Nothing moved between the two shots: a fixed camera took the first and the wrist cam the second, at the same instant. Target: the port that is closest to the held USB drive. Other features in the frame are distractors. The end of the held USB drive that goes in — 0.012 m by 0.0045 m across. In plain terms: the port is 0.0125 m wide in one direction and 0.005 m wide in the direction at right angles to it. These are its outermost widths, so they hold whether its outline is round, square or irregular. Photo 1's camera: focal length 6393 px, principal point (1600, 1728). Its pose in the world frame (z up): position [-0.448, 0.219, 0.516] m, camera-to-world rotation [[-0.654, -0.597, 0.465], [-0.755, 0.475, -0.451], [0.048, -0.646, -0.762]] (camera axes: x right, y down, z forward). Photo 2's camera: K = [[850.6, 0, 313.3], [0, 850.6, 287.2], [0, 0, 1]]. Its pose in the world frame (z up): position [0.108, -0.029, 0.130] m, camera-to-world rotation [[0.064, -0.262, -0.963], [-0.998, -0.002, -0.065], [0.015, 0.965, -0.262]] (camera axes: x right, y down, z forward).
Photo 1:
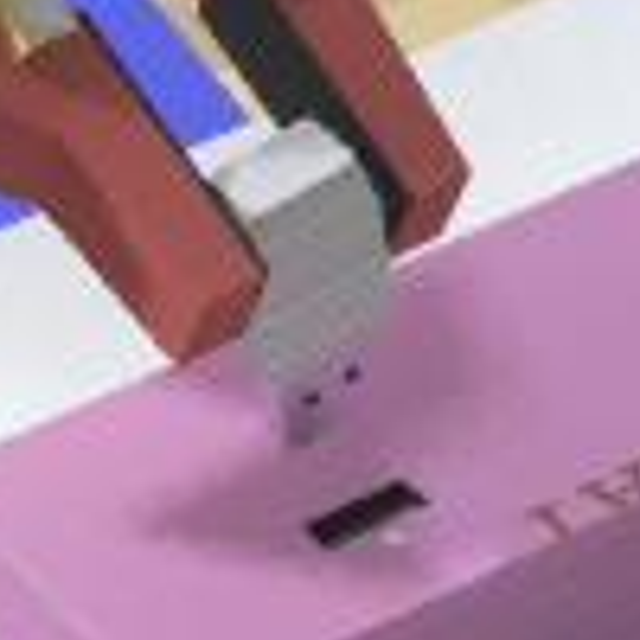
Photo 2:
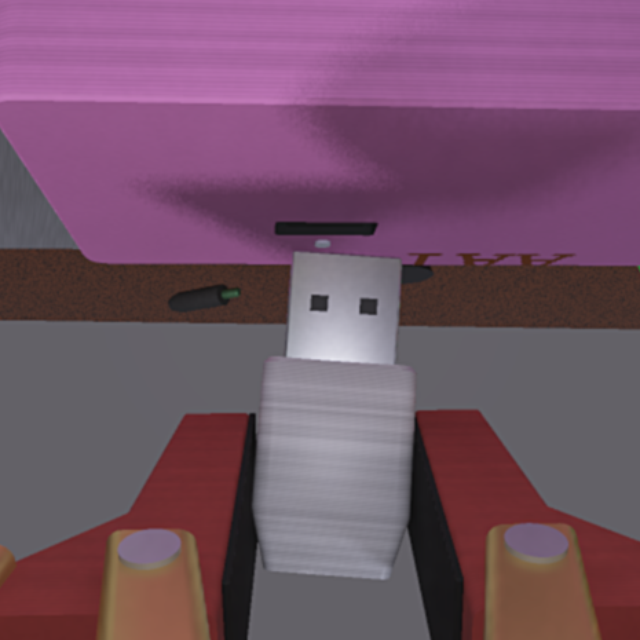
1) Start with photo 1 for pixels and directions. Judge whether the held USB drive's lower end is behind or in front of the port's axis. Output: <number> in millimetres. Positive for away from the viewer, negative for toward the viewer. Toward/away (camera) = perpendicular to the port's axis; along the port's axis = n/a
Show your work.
Photo 1: leading end at (324, 415), port at (365, 514)
Photo 2: leading end at (346, 257), port at (325, 228)
Let g be the gap along the axis, d the offset away from photo 1's camera, and s the offset to the right in photo 1
s ≈ -2.8 mm
In photo 1 it looks 10.1 mm out along the axis: 0.78 g + 0.63 d = 10.1
In photo 2 it looks 3.3 mm out along the axis: 0.94 g - 0.27 d + 0.18 s = 3.3
Solving: g = 6.4 mm, d = 8.1 mm
Answer: 8.1
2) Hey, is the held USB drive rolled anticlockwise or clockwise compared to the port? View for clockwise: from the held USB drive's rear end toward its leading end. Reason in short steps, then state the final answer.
Across its leading end, its midline runs from (277, 444) to (371, 387)
Matched to the port, that would run from (275, 442) to (373, 389)
So it's rolled about 4° anticlockwise
Answer: Anticlockwise
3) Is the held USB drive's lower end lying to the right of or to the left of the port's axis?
Left
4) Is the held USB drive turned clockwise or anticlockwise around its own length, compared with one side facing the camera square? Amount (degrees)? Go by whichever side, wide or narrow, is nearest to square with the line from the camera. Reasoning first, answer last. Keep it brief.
Across its leading end, its midline runs from (277, 444) to (371, 387)
Square to the camera, that would run from (265, 424) to (384, 407)
So it's rolled about 31° anticlockwise
Answer: Anticlockwise, 31 degrees
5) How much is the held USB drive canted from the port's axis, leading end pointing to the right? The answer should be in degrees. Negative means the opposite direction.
2
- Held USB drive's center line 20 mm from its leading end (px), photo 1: (298, 268)
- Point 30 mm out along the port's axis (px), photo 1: (335, 271)
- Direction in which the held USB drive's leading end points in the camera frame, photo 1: [-0.04, 0.56, 0.83]
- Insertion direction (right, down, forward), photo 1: [-0.05, 0.65, 0.76]
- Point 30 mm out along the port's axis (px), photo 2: (330, 479)
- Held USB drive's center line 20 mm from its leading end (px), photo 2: (334, 440)
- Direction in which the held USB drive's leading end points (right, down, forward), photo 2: [0.07, -0.98, 0.19]
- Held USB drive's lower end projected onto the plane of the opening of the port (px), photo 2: (345, 204)
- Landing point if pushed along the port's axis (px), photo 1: (331, 465)
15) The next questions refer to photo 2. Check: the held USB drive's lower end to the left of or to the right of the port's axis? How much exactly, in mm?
Right, 2.4 mm
